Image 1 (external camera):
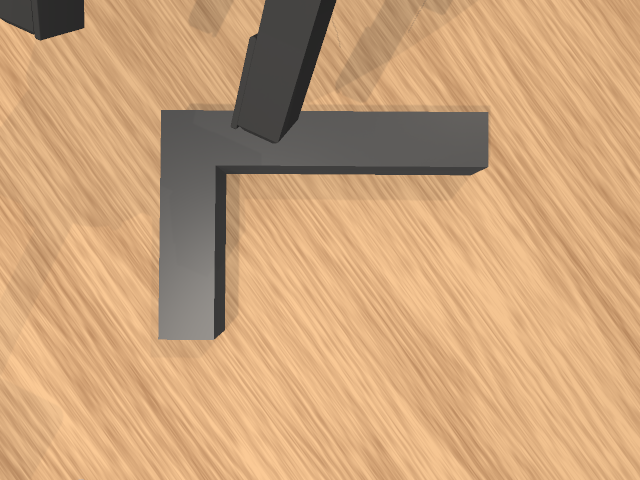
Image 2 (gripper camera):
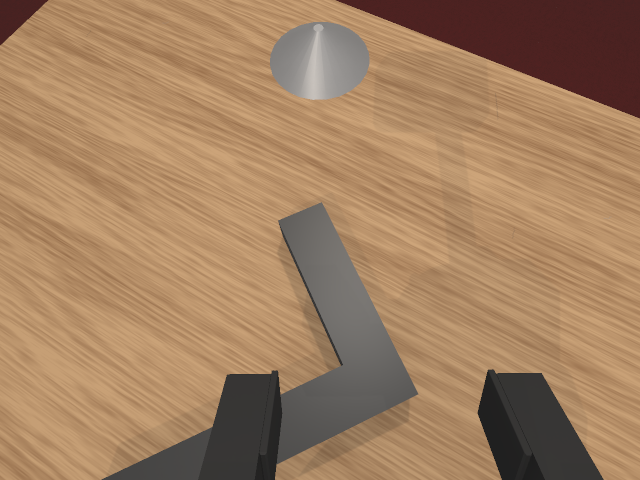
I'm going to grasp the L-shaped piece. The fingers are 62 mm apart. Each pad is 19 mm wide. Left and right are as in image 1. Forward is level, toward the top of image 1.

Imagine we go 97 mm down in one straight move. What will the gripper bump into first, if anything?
The L-shaped piece
